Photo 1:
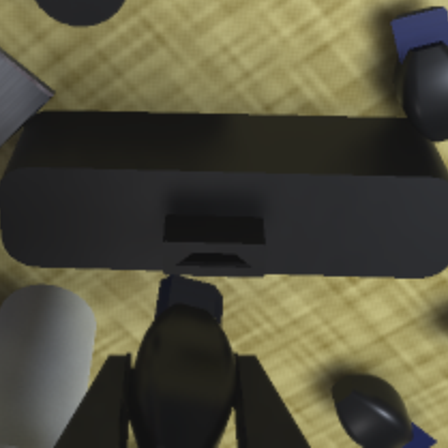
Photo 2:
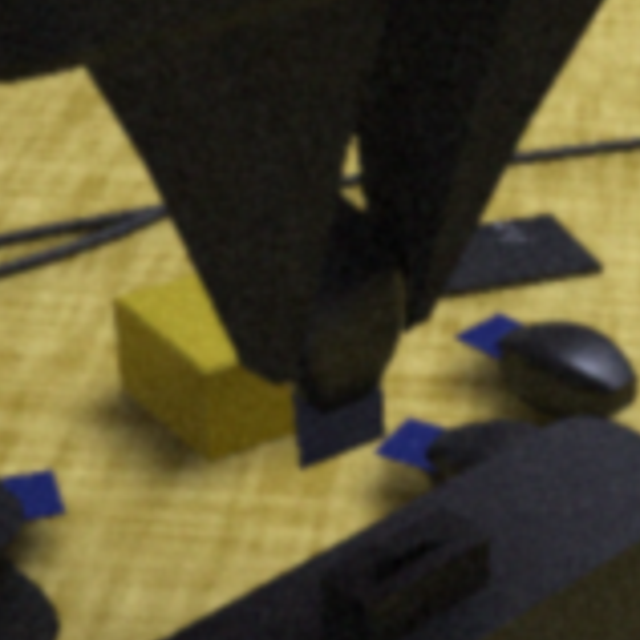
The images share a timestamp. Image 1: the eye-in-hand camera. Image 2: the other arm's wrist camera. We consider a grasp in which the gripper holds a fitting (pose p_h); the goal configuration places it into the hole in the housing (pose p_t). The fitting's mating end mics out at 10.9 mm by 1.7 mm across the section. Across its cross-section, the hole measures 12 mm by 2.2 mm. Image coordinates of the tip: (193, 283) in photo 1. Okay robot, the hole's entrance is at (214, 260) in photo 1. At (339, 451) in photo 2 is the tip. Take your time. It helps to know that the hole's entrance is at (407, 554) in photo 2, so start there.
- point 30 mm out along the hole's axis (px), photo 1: (215, 420)
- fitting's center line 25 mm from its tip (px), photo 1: (177, 433)
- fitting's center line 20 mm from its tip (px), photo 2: (326, 287)
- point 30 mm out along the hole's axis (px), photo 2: (411, 313)
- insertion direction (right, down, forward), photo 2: [-0.03, 0.79, 0.61]
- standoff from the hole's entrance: 12.0 mm
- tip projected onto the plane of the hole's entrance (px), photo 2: (340, 543)
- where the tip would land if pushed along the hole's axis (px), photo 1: (194, 230)

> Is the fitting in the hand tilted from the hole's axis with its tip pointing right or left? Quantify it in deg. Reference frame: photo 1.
right, 3°

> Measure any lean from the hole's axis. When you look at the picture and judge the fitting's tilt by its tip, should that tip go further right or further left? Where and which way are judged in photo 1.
The tip should go further left.

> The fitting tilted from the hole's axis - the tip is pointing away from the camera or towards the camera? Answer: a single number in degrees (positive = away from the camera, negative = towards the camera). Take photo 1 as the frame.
+1

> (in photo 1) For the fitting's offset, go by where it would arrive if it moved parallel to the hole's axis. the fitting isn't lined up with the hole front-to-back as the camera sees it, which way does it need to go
back, away from the camera

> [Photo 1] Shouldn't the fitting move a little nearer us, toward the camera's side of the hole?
No

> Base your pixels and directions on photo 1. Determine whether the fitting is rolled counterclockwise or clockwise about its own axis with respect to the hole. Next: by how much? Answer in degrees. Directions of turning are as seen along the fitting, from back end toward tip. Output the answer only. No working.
clockwise, 13°

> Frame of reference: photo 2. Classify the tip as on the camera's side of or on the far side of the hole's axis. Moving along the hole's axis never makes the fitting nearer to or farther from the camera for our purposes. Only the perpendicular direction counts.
far side

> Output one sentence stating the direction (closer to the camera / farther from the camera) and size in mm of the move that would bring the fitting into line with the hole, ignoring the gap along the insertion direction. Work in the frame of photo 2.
Move it 2.2 mm closer to the camera.

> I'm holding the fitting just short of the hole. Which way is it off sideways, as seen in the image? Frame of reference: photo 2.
Left.

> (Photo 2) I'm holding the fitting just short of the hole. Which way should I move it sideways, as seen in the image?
Right.
